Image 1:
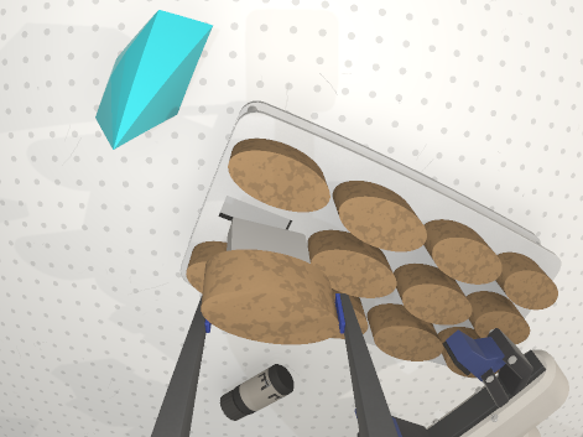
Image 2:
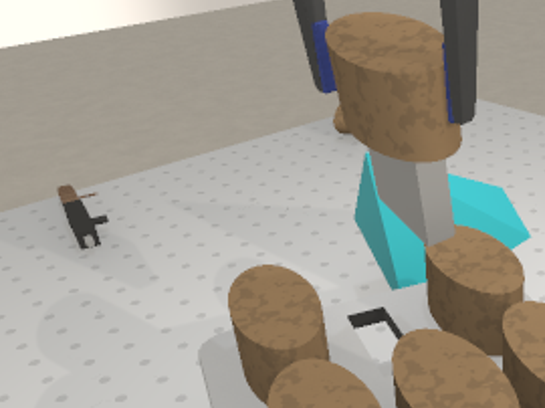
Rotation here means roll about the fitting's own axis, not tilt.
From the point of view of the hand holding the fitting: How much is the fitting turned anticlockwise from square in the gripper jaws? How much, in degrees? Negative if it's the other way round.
-18.3

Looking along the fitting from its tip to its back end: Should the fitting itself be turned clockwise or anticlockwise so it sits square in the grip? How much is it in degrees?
clockwise, 18.3°

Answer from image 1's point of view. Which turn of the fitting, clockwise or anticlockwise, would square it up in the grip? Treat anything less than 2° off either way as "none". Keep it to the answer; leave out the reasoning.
anticlockwise

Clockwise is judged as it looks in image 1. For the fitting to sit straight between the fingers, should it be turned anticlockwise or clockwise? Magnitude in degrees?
anticlockwise, 18.3°
